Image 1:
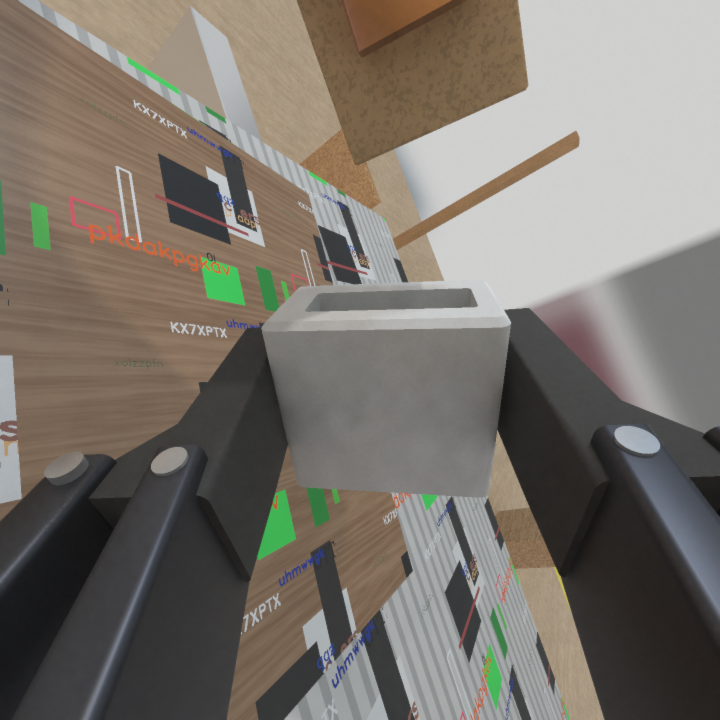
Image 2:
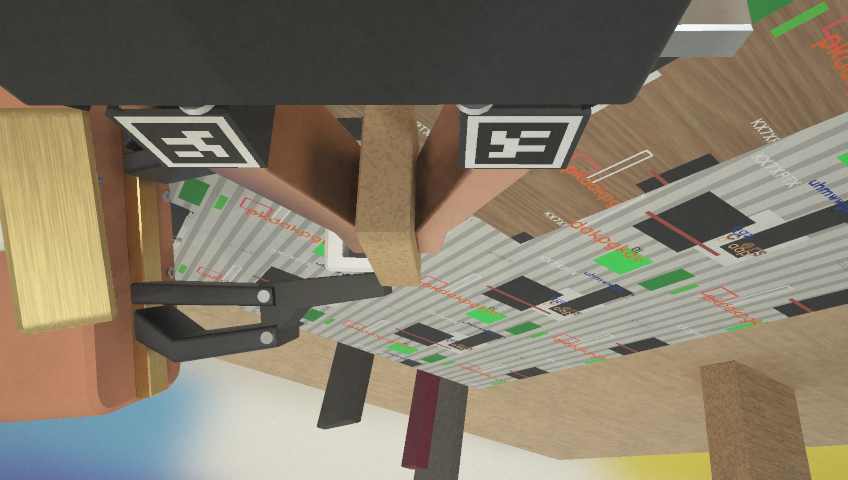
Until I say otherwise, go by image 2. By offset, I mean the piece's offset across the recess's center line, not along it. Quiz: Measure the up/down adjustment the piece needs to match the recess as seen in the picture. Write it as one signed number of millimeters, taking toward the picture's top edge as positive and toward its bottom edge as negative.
+9.6 mm
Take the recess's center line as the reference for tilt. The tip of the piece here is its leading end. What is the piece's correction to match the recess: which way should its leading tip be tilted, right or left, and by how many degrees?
Left, 4 degrees
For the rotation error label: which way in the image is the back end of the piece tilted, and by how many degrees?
Left, 4°
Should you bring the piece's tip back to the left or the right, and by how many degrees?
The left, 4°
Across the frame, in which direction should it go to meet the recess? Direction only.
left
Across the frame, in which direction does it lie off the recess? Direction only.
right
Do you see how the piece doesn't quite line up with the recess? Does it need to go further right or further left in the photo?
It needs to go further left.
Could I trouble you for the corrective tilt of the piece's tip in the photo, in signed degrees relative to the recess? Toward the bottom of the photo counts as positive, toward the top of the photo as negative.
-17°
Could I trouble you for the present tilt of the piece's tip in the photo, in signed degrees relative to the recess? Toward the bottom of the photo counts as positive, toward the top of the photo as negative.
+17°
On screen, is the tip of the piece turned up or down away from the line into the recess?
down
